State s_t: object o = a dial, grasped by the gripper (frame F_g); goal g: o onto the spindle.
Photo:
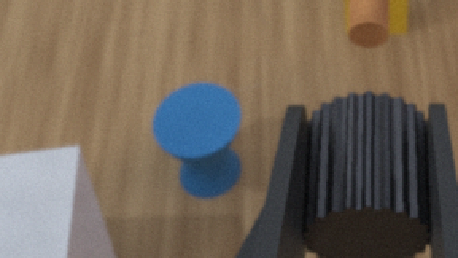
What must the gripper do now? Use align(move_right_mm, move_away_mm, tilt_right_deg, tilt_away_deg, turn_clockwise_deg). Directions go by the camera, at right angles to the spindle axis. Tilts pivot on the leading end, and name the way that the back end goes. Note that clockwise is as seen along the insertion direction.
align(0.0, 0.0, 0, 0, 0)
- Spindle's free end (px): [368, 35]
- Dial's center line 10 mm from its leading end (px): [367, 182]
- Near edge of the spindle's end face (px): [368, 22]
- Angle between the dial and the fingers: 27°
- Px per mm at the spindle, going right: 5.7
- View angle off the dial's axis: 57°
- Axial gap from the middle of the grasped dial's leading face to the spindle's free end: 18.4 mm
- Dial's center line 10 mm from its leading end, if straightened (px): [367, 182]
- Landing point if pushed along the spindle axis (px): [368, 35]
